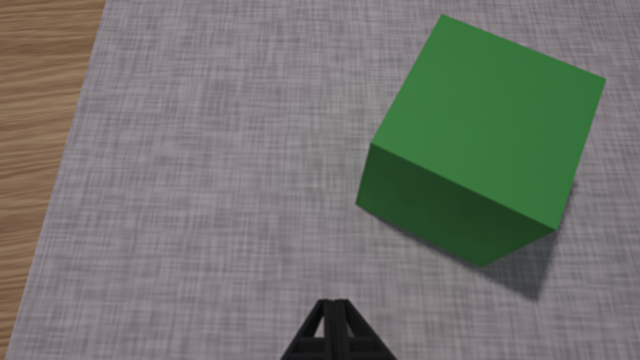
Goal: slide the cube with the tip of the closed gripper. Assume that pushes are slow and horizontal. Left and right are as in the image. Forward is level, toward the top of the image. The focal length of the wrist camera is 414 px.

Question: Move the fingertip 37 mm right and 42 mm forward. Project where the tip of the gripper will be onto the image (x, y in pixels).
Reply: (429, 190)

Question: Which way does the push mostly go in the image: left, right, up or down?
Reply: up

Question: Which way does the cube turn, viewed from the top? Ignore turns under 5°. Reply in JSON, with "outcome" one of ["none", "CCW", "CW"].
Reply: {"outcome": "none"}

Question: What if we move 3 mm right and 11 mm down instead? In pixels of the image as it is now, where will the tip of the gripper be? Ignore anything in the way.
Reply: (340, 310)

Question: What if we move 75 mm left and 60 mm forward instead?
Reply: (139, 148)

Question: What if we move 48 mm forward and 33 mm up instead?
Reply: (335, 133)

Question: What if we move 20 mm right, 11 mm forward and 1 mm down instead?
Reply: (389, 274)

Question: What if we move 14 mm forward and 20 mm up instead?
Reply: (335, 252)

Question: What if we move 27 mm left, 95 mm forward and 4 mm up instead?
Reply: (264, 67)
